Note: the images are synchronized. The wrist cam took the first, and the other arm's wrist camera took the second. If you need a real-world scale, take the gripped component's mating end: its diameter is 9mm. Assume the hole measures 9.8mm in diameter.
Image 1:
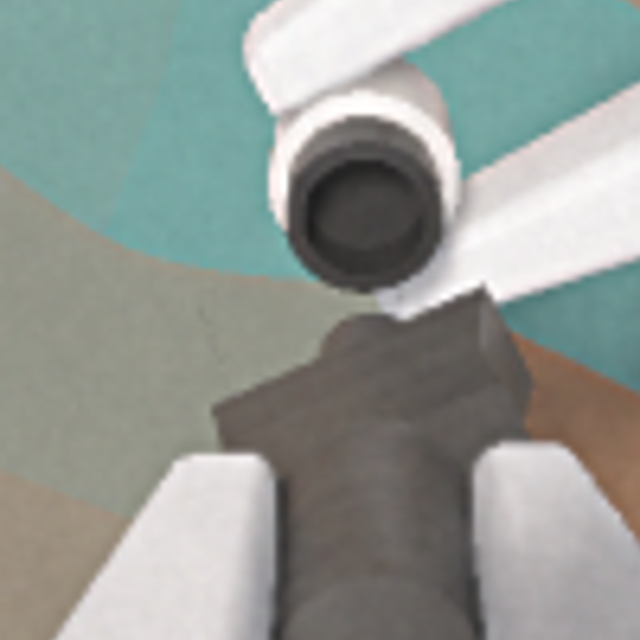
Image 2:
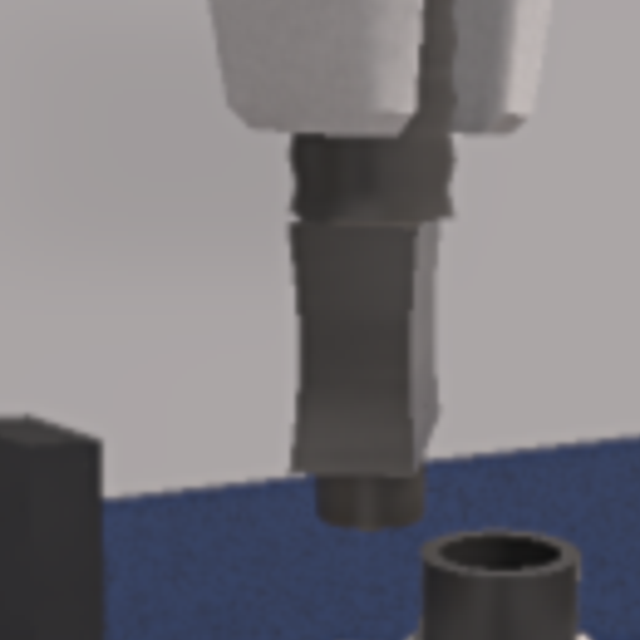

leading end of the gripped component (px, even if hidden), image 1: x=372, y=362
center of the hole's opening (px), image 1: x=364, y=218
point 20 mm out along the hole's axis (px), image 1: x=365, y=313
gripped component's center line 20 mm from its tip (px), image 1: x=374, y=475
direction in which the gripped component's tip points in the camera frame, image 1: [-0.08, -0.29, 0.96]
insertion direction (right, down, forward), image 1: [-0.08, -0.29, 0.96]
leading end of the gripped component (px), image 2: x=371, y=516
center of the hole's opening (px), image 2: x=500, y=552
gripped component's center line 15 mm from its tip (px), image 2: x=371, y=335
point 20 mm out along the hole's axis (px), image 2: x=506, y=302
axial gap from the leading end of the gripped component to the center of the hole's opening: 1.4 mm
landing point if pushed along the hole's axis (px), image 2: x=371, y=532
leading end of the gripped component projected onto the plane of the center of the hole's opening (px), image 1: x=372, y=355
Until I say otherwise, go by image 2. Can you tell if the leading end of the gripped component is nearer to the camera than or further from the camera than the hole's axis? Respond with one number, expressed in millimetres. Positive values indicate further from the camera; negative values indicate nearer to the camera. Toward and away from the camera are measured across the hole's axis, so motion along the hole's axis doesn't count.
5.3
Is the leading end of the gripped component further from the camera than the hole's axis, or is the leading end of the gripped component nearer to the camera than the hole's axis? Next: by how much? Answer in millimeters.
5.3 mm further
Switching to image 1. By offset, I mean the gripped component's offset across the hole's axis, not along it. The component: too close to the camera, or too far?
Too far
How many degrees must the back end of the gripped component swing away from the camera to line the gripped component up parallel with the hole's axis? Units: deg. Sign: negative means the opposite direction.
0
